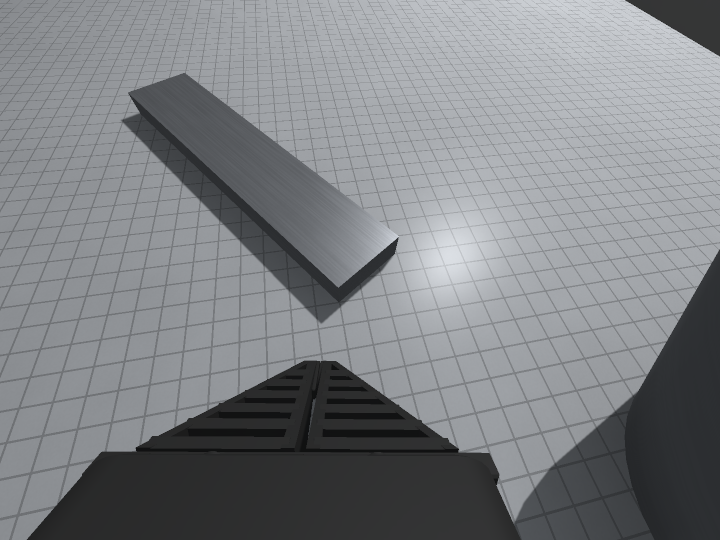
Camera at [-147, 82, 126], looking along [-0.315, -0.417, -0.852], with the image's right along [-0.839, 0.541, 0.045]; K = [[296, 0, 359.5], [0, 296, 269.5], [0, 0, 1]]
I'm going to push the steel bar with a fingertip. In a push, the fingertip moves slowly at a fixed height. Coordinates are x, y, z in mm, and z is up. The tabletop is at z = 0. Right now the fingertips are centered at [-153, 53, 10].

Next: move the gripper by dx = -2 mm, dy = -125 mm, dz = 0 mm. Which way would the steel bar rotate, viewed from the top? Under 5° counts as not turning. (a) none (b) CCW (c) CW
a

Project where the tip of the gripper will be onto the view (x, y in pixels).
[215, 170]

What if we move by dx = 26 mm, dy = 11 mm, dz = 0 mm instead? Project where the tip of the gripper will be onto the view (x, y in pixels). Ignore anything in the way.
[268, 437]

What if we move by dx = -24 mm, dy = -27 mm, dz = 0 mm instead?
[338, 284]

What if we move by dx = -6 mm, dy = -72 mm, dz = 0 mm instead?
[259, 232]

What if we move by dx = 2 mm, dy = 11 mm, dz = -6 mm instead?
[331, 396]
